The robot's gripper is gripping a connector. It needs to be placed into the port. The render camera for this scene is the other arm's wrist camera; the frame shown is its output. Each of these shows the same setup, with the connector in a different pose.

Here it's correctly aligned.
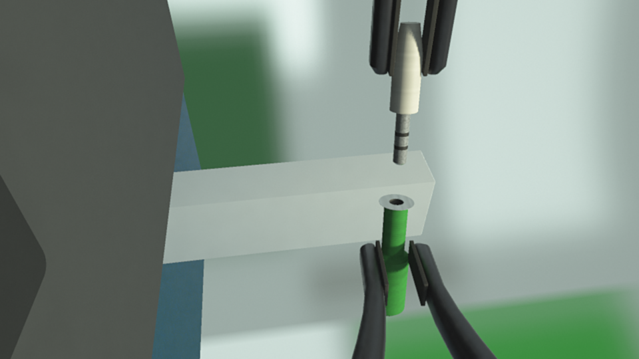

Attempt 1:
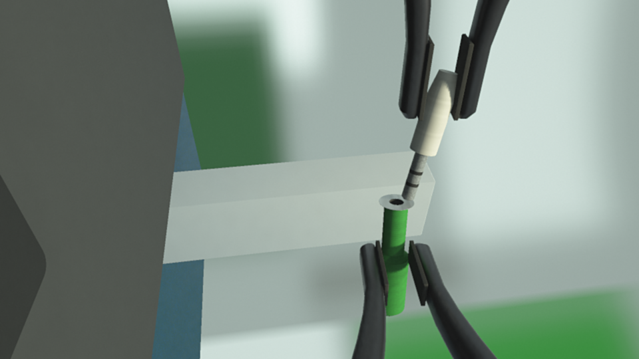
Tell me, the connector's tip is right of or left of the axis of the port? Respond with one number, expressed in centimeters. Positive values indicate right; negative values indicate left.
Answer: 0.27
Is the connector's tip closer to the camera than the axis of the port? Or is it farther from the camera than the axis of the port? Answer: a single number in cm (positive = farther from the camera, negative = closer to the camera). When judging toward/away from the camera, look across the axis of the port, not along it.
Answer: 0.09

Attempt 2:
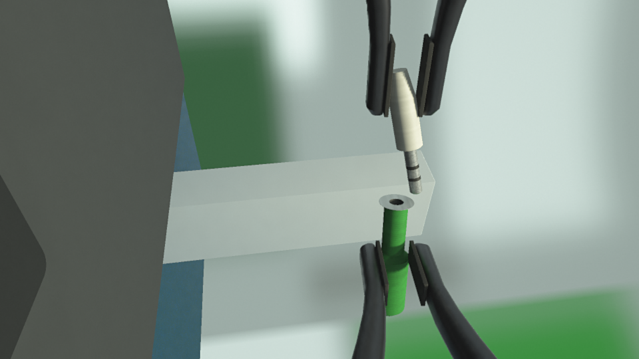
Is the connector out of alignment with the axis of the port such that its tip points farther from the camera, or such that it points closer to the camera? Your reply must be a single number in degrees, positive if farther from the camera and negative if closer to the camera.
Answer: 3
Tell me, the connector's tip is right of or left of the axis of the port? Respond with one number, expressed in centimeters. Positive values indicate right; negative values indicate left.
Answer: 0.51
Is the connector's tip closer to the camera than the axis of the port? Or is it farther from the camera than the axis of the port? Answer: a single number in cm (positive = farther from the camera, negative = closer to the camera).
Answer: 0.62

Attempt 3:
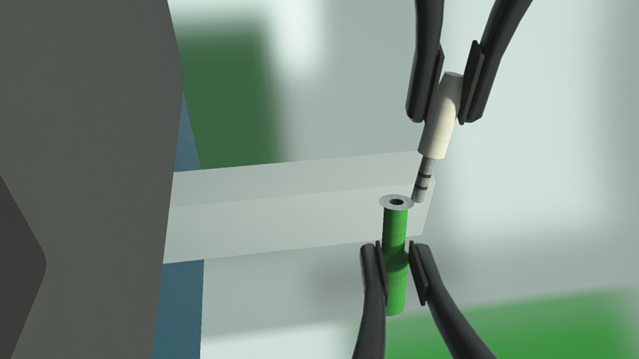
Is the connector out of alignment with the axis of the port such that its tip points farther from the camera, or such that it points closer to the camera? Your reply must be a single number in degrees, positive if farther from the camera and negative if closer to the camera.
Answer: 0
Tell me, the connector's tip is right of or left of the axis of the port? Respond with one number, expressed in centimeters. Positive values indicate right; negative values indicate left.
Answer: 0.52

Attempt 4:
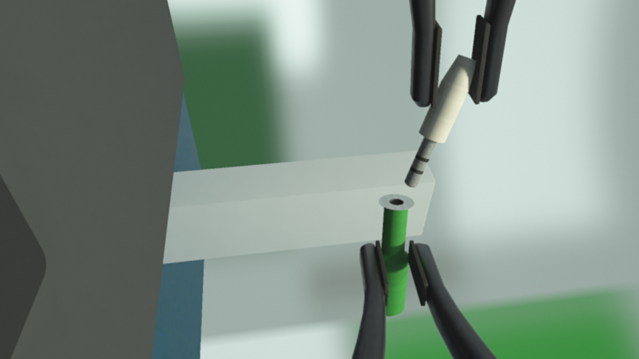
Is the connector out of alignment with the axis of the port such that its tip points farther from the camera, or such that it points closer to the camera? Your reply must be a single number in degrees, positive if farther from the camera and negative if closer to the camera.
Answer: -4
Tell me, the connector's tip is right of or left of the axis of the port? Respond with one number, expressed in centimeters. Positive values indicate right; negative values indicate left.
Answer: 0.31

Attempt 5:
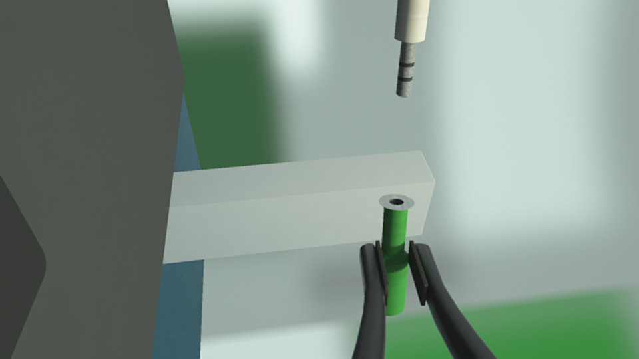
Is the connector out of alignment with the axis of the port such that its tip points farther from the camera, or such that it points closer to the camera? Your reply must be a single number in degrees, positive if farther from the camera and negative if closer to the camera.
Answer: 8
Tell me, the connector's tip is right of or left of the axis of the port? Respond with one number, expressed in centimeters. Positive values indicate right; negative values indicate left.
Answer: -0.04
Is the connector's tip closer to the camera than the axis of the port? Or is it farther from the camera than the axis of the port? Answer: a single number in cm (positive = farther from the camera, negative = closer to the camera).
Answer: 0.16

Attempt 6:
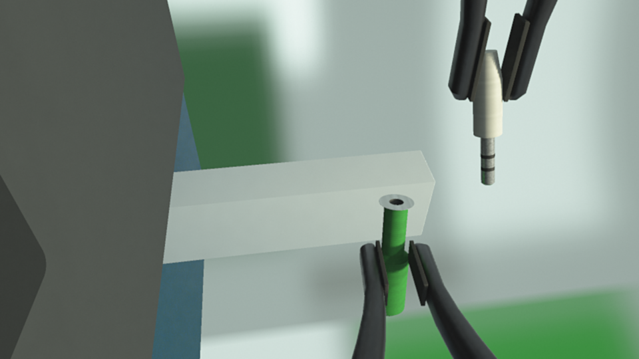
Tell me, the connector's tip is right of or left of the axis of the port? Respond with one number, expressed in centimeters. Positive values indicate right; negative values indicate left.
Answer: 2.26
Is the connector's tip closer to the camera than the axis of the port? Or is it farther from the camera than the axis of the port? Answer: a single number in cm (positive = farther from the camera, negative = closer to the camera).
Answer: 0.76

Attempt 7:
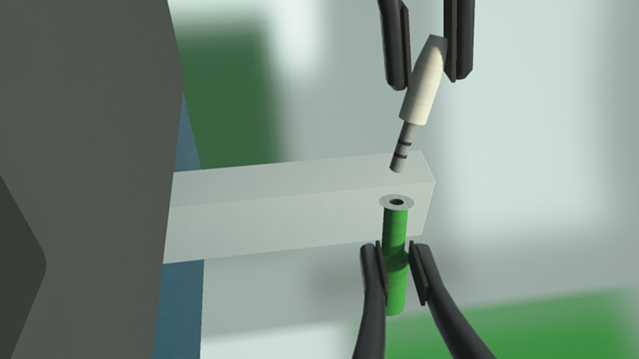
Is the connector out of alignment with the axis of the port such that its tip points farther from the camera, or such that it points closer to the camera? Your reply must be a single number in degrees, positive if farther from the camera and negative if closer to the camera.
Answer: -3
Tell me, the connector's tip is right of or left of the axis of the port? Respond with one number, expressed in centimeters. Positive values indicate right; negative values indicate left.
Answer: -0.10
